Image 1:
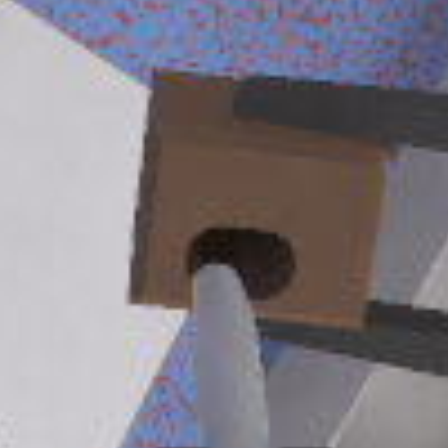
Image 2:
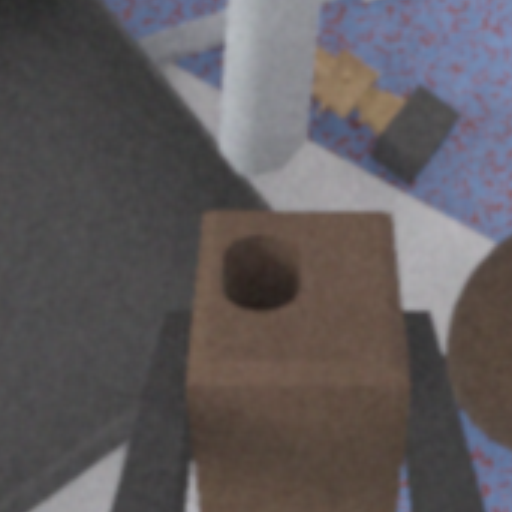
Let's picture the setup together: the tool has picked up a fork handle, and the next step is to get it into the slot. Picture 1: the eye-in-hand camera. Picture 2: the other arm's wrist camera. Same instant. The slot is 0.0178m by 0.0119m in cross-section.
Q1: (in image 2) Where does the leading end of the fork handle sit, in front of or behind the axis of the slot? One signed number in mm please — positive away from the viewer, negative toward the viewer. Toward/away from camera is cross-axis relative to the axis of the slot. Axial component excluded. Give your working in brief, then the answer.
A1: Image 2: leading end at x=261, y=165, slot at x=261, y=271
Image 1: leading end at x=223, y=297, slot at x=240, y=263
Let g be the gap along the axis, d the offset away from image 2's camera, and s the offset to the right in image 2
s ≈ 0.3 mm
In image 2 it looks 15.2 mm out along the axis: 0.75 g + 0.66 d = 15.2
In image 1 it looks -3.2 mm across the axis (right is positive): -0.98 d + 0.19 s = -3.2
Solving: g = 17.3 mm, d = 3.3 mm
=> 3.3
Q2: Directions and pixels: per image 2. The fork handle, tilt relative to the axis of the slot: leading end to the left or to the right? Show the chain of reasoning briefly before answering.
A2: Leading end at x=261, y=165
20 mm back along its center line: x=271, y=43
If it were straight, that would be at x=258, y=44
The difference has a component of 12.8 px to the right
At about 7.42 px/mm, that's 12.8 / 7.42 = 1.7 mm
Its tail end leans asin(1.7 / 20) = 5° that way, so its leading end points to the left
=> Left
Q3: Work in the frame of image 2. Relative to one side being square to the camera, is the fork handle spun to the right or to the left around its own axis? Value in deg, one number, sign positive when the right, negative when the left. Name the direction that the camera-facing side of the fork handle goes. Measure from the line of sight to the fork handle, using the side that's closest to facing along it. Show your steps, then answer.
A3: Across its leading end, its midline runs from x=237, y=171 to x=284, y=159
Square to the camera, that would run from x=234, y=162 to x=287, y=167
So it's rolled about 31° to the right
=> 31
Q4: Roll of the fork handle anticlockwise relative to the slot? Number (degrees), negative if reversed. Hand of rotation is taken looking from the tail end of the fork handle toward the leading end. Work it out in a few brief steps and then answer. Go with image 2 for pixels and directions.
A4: Across its leading end, its midline runs from x=237, y=171 to x=284, y=159
Matched to the slot, that would run from x=260, y=180 to x=261, y=150
So it's rolled about 60° clockwise
=> -60
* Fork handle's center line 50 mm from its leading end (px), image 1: x=229, y=403
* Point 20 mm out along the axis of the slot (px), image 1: x=245, y=307
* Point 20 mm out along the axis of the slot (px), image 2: x=258, y=163
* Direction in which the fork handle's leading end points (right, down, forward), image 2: [-0.09, 0.87, 0.49]
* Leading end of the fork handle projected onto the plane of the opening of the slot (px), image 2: x=263, y=256
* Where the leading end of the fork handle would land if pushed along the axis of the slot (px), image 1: x=220, y=259
